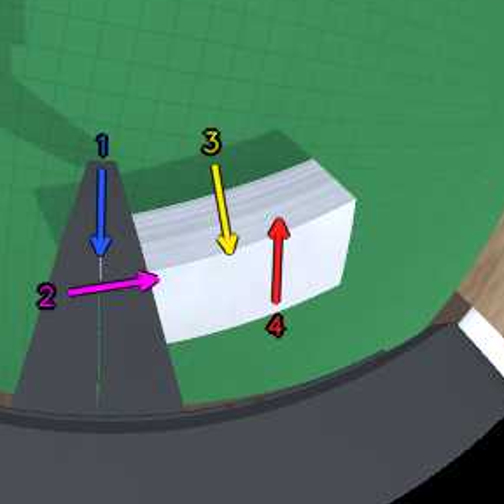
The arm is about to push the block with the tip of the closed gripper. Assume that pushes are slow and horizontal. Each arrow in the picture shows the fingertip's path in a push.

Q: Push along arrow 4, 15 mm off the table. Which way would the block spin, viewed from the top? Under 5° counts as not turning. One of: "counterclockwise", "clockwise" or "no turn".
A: counterclockwise
